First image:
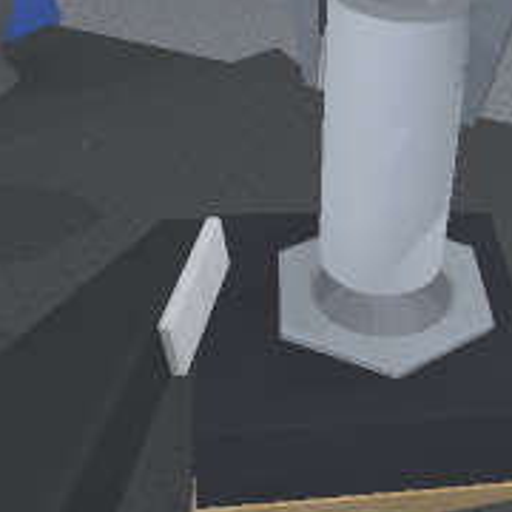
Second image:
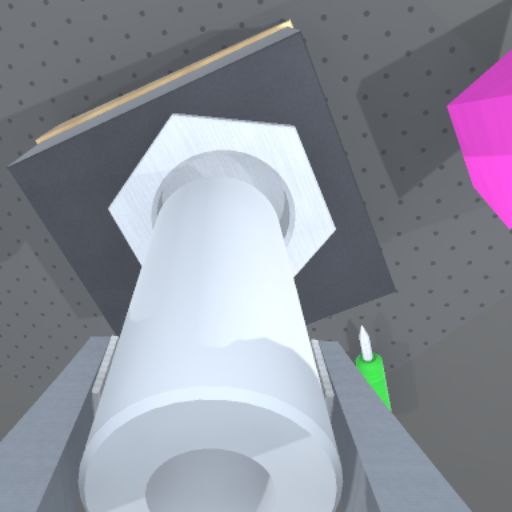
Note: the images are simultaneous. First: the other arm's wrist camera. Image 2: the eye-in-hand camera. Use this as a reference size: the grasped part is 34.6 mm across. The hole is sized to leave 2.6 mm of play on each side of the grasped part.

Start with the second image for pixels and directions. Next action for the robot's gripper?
It's lined up and straight, so push it straight in.

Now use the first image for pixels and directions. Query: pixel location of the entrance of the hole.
(384,285)

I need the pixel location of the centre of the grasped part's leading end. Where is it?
(381,254)

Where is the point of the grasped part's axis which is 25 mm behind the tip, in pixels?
(387,182)

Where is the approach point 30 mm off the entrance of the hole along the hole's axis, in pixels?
(391,201)

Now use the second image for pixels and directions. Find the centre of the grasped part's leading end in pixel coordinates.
(217,235)

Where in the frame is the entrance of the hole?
(223,219)

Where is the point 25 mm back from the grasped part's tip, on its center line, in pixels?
(216,282)

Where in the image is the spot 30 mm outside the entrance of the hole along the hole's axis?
(223,269)

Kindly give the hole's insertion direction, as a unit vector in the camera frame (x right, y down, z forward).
[-0.01, -0.39, 0.92]

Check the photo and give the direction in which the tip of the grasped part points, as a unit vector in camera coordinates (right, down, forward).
[-0.01, -0.39, 0.92]

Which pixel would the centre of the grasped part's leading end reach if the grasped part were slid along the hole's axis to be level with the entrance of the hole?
(218,219)

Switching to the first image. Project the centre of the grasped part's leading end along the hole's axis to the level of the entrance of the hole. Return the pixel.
(379,284)

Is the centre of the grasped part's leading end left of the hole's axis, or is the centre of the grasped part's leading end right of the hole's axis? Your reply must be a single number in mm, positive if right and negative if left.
-2

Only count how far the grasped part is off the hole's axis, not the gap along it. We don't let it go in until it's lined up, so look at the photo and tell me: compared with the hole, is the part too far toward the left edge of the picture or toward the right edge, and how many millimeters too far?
Toward the left edge, 2 mm
